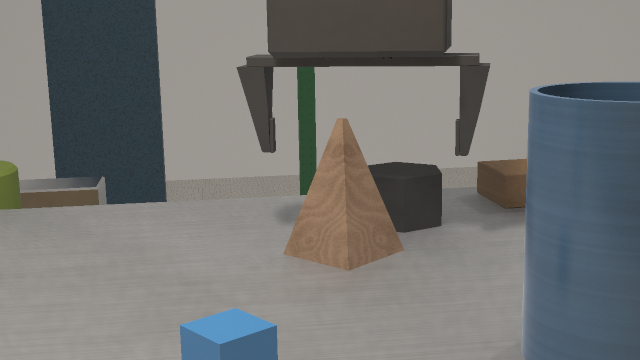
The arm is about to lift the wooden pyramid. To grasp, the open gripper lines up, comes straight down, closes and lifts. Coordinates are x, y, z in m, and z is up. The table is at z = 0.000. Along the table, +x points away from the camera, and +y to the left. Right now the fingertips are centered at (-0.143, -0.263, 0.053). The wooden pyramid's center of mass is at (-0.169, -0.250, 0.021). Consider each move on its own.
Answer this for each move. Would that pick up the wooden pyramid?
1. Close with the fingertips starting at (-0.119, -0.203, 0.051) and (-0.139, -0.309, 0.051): No
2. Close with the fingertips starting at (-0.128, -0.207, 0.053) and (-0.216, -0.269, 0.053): No
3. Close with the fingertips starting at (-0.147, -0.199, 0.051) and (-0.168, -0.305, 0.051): No
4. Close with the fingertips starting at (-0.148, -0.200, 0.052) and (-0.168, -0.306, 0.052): No
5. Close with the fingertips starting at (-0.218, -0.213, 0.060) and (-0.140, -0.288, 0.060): Yes
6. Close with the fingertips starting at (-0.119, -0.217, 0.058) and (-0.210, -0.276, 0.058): Yes
